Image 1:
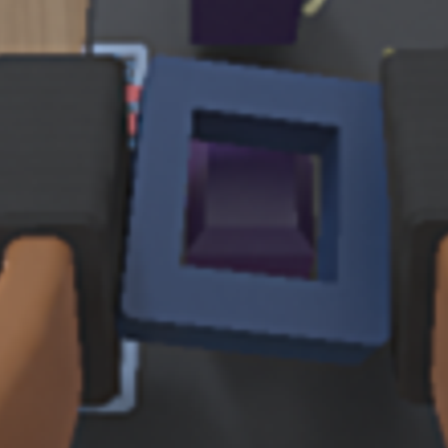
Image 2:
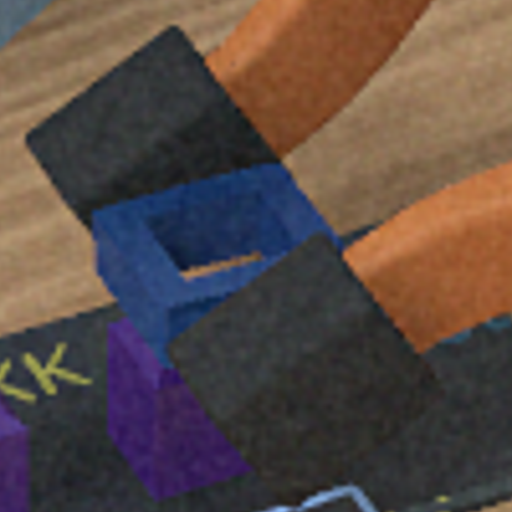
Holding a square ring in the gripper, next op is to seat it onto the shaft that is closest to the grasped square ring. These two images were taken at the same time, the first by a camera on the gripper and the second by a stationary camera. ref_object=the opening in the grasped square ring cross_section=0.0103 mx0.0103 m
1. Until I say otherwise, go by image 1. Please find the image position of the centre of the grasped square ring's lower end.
[246, 221]

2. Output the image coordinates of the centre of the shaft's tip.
[251, 181]

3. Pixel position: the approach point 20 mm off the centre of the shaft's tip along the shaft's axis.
[265, 74]

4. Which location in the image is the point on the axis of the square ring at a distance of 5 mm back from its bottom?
[259, 198]

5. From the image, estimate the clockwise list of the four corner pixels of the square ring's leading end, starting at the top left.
[137, 87], [366, 116], [364, 367], [110, 340]

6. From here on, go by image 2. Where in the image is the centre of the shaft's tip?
[183, 328]

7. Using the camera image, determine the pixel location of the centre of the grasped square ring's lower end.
[224, 297]

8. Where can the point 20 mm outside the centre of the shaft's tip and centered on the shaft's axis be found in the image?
[185, 141]

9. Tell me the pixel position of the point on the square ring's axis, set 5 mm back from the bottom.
[222, 246]

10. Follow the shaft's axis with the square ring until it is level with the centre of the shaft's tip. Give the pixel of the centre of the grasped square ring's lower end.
[224, 319]

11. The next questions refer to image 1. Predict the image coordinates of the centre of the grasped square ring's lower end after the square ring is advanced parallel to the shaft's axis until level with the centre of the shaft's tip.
[244, 232]

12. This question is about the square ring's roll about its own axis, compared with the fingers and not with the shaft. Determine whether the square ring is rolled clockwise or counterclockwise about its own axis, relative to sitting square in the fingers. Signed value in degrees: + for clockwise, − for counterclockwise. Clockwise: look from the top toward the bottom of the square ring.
+4

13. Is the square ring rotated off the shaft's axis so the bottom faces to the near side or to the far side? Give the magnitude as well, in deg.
1° to the near side

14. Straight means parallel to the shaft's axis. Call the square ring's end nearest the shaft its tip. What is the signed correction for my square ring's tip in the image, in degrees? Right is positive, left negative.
8°

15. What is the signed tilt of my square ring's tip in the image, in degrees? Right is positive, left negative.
-8°

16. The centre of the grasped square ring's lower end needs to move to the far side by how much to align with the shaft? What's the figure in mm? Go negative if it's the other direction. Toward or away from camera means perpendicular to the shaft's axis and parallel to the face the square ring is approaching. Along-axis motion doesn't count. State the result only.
+3.6

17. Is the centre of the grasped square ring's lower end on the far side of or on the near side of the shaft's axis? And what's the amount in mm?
3.6 mm to the near side

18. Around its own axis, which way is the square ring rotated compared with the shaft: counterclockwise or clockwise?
Clockwise

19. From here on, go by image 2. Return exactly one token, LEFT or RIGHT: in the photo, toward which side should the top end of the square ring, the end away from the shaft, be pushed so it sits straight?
RIGHT

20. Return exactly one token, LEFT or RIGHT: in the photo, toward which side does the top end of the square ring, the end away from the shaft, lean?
LEFT
